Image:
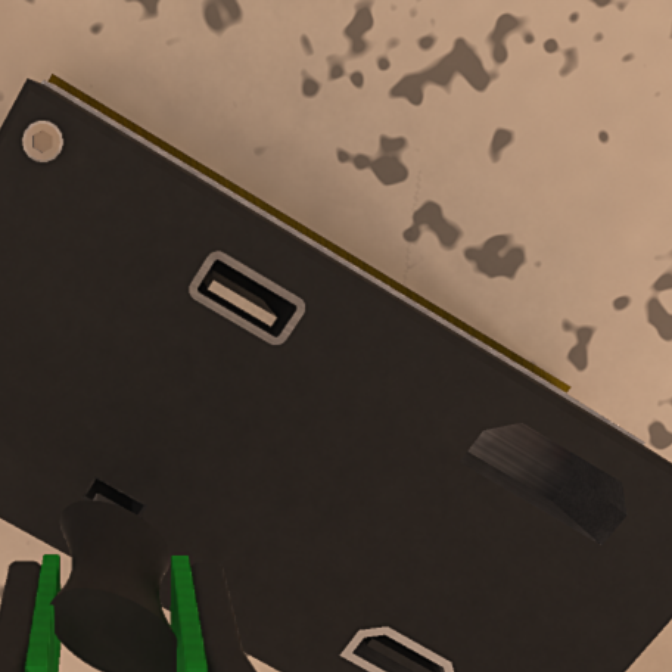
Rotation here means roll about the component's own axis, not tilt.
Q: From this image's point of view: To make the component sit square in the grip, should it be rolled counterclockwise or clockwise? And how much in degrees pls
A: 31 degrees counterclockwise

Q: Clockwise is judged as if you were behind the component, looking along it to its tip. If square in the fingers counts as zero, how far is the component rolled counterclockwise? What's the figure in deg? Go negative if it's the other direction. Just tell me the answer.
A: -31

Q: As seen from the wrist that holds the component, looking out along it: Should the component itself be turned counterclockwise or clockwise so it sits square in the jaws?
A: Counterclockwise

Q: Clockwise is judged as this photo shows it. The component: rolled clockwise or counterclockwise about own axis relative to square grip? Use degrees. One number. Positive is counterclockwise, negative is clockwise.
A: -31
